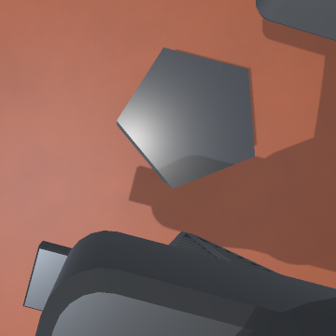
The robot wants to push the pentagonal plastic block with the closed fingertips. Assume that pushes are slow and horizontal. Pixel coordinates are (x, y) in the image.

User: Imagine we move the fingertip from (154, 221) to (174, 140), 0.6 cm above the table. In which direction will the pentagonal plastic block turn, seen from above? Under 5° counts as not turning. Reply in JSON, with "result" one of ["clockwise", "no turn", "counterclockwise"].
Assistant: {"result": "no turn"}

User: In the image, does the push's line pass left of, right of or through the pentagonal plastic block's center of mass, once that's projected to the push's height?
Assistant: Through it

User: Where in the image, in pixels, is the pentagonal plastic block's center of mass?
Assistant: (184, 118)

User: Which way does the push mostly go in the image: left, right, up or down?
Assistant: up
